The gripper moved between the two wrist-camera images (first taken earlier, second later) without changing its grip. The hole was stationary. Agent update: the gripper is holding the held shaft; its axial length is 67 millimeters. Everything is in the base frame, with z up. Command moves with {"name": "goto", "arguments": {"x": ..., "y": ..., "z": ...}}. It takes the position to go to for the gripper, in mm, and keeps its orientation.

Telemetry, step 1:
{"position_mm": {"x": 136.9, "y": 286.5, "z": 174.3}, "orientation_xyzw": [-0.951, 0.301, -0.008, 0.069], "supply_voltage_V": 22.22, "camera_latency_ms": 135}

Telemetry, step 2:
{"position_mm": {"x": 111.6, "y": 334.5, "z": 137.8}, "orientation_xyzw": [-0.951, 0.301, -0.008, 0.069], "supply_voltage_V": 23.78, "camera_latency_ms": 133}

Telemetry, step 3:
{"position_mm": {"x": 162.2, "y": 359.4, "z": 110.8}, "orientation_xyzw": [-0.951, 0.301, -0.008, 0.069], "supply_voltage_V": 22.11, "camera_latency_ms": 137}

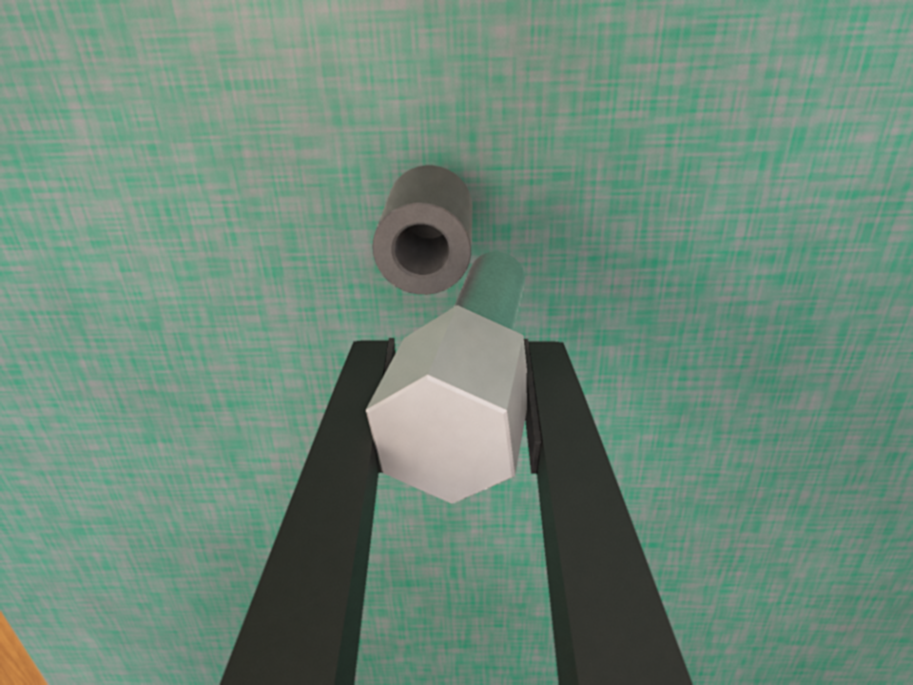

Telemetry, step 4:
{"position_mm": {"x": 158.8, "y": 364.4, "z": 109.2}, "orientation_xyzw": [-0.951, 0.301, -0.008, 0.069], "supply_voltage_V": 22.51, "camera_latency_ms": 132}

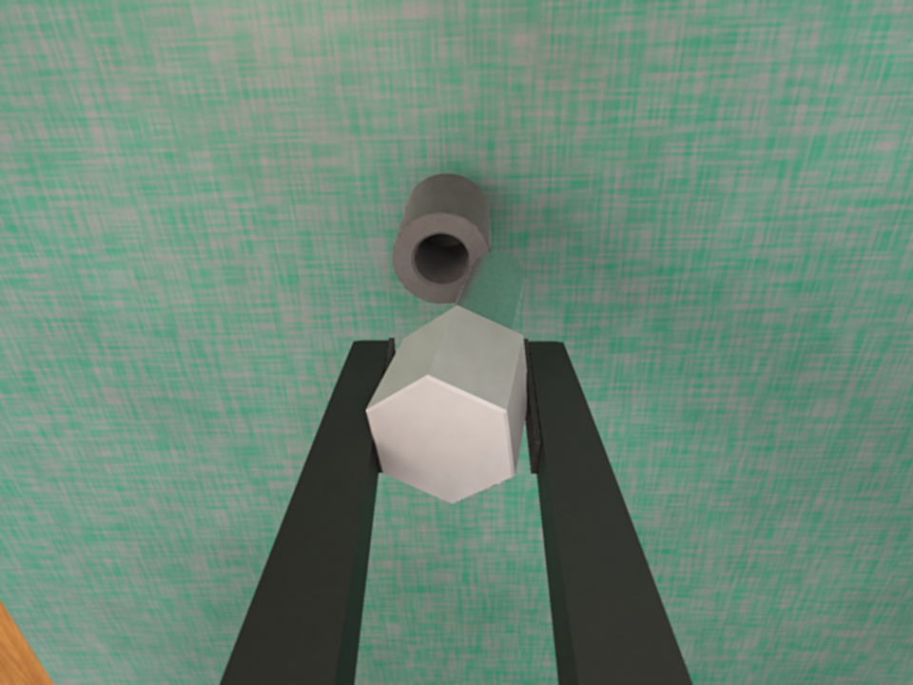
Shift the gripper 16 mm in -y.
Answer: {"name": "goto", "arguments": {"x": 158.8, "y": 348.4, "z": 109.2}}
